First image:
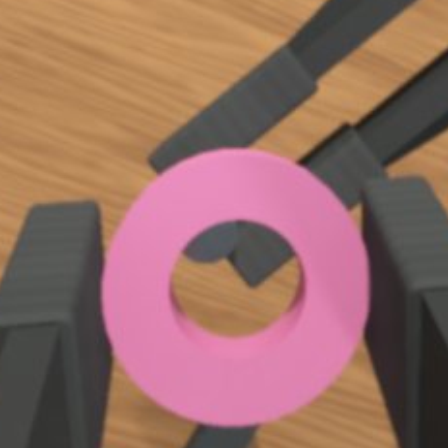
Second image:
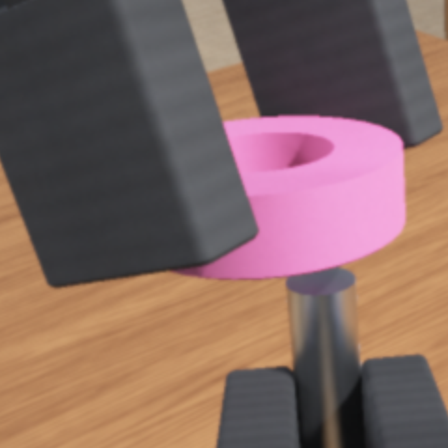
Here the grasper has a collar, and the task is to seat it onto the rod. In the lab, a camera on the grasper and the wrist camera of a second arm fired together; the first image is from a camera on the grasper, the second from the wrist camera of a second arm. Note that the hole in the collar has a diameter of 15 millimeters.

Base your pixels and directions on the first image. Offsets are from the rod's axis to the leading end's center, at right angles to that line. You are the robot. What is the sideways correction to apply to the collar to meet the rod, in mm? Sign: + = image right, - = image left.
-3.4 mm

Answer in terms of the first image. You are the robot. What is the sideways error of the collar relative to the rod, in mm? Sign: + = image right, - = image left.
+3.4 mm

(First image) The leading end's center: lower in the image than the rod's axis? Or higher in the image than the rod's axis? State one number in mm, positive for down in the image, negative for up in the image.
+3.7
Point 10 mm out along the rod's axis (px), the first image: [206, 246]
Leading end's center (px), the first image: [235, 273]
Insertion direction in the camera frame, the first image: [-0.11, 0.05, 0.99]
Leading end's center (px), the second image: [269, 225]
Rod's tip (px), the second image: [320, 280]
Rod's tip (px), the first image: [206, 232]
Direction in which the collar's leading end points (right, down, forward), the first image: [-0.11, 0.05, 0.99]
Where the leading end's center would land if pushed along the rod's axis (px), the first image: [233, 262]
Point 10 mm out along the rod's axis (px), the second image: [314, 194]
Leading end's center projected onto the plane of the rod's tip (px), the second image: [275, 285]
